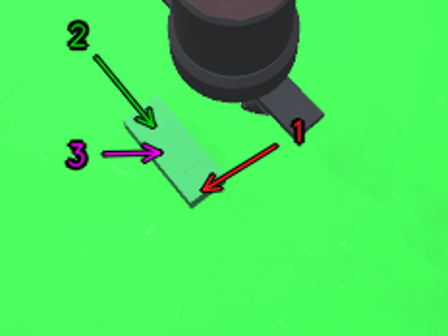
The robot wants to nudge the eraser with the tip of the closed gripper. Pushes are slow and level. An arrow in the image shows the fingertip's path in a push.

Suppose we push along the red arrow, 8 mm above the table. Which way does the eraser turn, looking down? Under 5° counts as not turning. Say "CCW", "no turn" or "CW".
CW
